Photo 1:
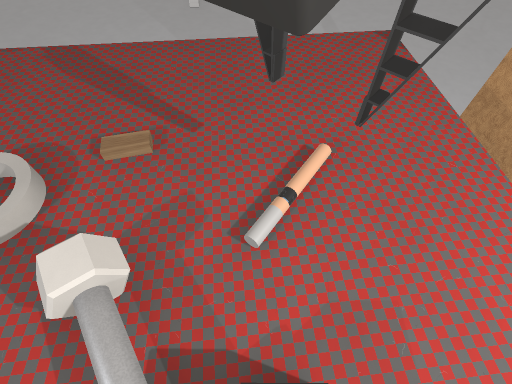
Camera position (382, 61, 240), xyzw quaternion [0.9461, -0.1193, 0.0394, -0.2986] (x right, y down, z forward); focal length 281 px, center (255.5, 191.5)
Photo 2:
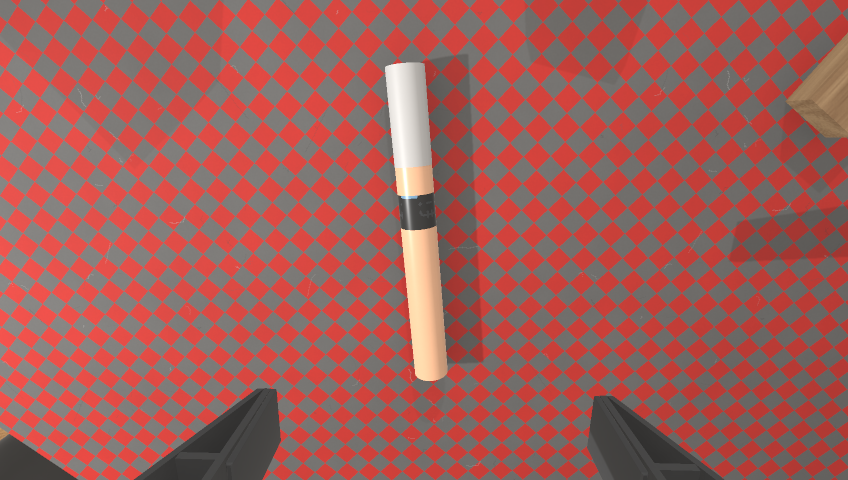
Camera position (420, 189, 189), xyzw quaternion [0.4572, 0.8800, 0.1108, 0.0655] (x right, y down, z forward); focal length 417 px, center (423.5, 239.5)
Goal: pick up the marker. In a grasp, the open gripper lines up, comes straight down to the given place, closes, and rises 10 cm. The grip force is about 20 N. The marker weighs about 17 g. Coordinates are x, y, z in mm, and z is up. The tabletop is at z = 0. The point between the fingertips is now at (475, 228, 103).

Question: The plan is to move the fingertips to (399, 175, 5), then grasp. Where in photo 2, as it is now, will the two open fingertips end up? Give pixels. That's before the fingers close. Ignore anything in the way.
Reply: (342, 64) and (523, 66)

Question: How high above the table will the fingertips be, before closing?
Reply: 5 mm

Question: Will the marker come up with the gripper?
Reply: Yes.

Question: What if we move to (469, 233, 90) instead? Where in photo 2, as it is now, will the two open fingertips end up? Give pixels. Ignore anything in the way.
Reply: (321, 377) and (601, 383)

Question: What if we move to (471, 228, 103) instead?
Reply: (288, 402) and (601, 409)

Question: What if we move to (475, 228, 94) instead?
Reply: (291, 392) and (577, 398)

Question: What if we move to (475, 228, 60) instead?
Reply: (323, 331) and (542, 336)

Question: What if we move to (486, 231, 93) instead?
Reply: (280, 423) and (556, 429)
